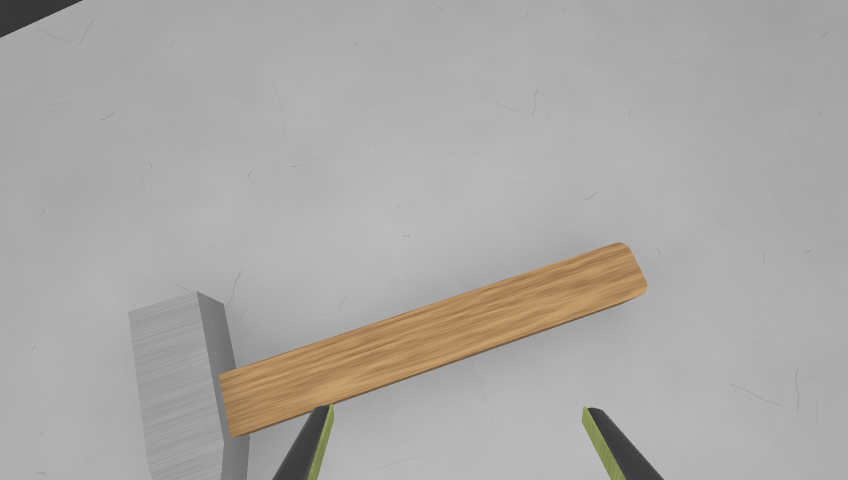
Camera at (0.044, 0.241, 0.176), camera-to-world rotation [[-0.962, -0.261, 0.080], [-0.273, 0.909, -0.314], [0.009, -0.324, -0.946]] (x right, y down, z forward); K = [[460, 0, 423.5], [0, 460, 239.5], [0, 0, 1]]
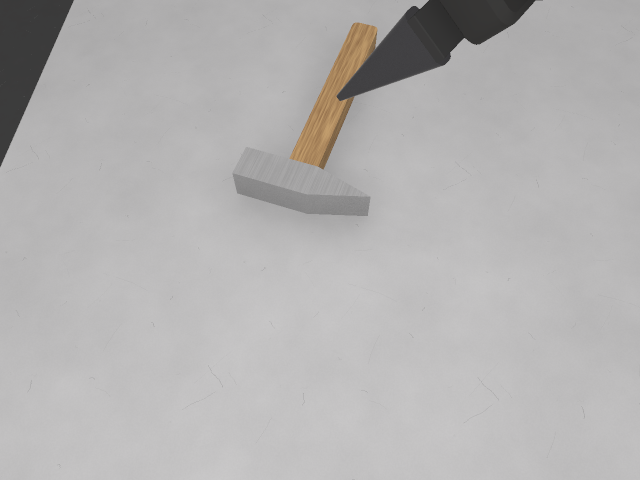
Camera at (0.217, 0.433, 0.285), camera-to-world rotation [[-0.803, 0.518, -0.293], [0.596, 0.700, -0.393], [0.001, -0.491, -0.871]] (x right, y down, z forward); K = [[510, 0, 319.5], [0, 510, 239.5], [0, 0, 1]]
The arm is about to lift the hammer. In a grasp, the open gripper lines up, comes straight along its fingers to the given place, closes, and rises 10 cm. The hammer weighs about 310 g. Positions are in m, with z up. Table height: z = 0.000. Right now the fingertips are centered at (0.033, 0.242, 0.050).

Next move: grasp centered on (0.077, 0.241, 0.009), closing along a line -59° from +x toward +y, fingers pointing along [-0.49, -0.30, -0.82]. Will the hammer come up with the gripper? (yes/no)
yes
